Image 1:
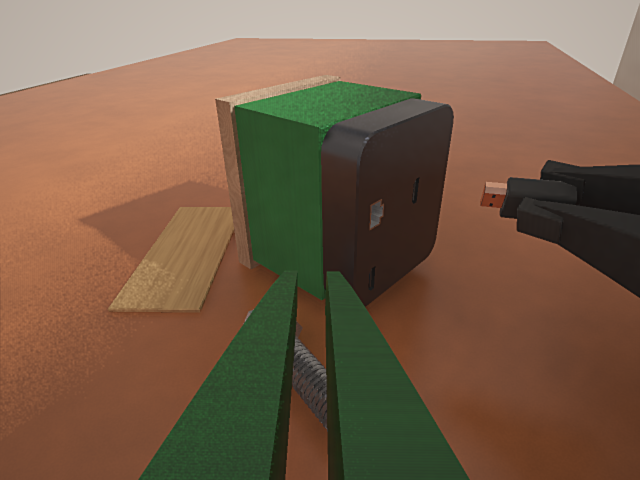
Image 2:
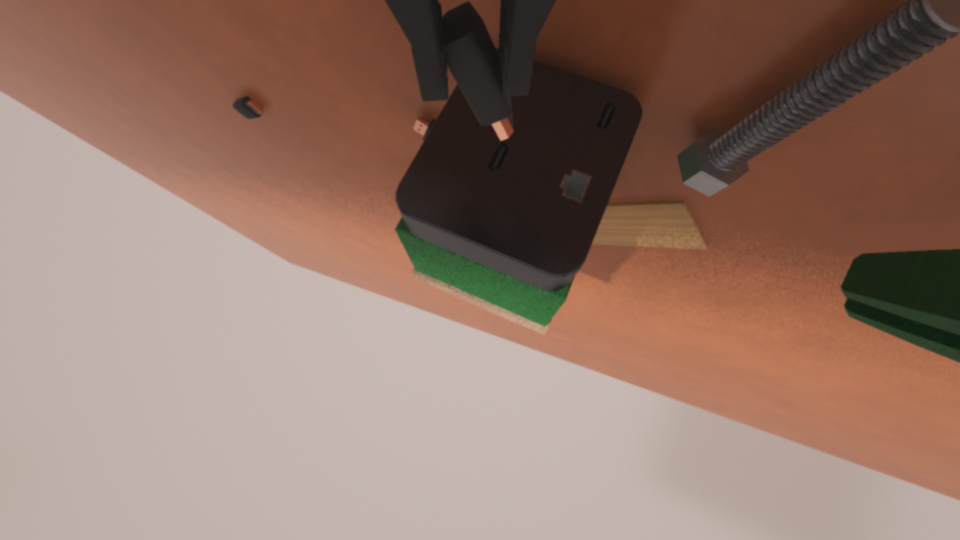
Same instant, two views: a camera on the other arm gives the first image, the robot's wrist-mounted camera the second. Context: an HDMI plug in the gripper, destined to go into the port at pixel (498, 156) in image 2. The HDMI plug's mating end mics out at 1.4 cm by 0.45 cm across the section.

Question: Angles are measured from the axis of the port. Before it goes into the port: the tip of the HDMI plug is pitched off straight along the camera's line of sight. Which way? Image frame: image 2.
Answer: Toward the lens
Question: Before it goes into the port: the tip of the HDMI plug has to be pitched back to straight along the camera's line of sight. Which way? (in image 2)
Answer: Away from the lens
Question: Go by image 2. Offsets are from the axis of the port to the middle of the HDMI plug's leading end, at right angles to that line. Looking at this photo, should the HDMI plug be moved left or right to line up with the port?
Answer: It should be moved left.
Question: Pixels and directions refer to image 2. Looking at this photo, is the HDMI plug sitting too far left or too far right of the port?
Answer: It's sitting too far right.
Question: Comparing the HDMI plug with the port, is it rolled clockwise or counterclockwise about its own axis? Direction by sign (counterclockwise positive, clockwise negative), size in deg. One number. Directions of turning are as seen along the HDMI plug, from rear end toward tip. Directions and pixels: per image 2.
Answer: 28
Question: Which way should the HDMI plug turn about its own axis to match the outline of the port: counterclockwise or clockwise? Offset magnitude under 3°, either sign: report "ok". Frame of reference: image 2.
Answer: Clockwise
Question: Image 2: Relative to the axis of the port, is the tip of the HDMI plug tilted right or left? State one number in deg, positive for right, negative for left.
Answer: 25
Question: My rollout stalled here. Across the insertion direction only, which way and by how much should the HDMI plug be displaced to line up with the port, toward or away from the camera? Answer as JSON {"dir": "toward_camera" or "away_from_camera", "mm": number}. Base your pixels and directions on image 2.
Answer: {"dir": "away_from_camera", "mm": 13}
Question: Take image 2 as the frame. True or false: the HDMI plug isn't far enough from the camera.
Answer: True
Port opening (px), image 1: (415, 191)
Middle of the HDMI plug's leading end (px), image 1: (482, 195)
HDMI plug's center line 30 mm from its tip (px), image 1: (556, 202)
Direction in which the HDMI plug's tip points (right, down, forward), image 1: [-0.96, -0.13, 0.25]
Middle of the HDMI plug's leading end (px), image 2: (506, 123)
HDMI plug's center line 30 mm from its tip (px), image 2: (465, 41)
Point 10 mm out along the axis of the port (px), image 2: (499, 141)
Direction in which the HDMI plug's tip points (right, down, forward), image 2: [0.43, 0.45, 0.78]
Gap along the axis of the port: 37 mm
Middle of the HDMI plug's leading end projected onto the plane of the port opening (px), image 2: (501, 183)
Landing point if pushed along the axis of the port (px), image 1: (411, 174)
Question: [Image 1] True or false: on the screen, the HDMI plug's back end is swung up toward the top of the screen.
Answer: True
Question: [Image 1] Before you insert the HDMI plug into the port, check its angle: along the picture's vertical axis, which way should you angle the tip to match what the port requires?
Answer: Up
